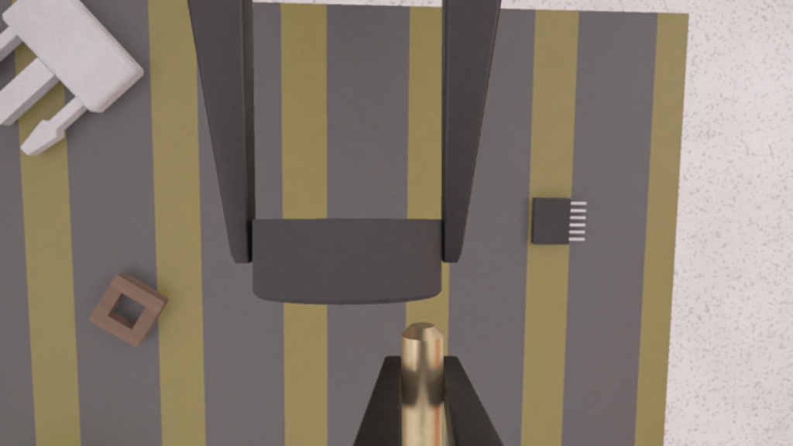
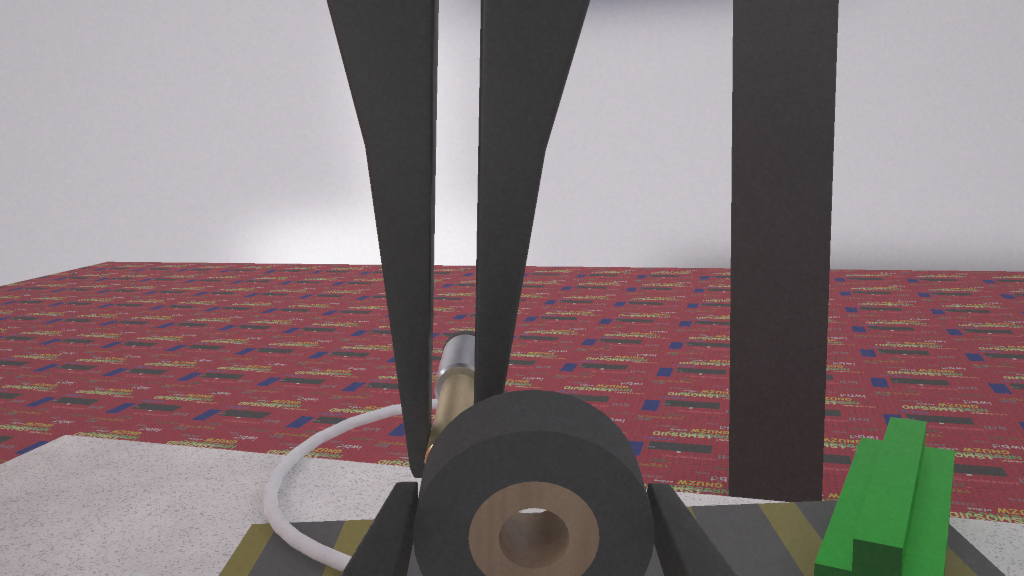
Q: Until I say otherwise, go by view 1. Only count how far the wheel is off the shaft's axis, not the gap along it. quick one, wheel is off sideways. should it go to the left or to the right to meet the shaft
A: to the right
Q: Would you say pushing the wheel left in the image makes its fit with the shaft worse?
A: Yes
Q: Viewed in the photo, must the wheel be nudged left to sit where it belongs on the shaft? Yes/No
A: No
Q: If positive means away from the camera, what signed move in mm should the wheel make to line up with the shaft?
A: -1.1 mm
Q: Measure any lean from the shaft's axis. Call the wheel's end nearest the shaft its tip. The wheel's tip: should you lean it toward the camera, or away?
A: away
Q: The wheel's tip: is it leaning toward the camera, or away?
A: toward
